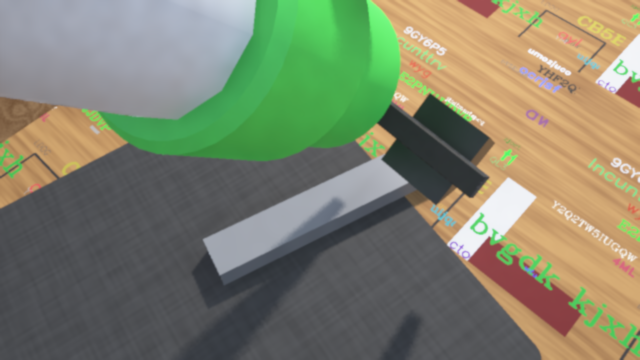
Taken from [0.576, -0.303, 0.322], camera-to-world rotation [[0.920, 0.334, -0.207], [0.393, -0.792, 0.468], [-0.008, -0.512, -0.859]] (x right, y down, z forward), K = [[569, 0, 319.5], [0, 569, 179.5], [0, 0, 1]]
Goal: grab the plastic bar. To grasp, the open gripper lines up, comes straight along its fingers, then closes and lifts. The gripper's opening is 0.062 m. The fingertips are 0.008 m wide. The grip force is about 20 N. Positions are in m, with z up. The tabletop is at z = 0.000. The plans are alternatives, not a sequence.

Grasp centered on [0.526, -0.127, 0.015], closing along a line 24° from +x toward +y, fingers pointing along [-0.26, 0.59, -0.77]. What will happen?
A finger hits the plastic bar on the way in.

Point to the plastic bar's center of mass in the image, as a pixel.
[348, 197]

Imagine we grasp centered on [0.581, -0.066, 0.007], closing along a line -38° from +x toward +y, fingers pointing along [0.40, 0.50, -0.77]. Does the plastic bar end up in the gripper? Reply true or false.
true

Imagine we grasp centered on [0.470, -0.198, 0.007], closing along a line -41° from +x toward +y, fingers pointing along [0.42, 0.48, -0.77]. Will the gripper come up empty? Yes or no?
No
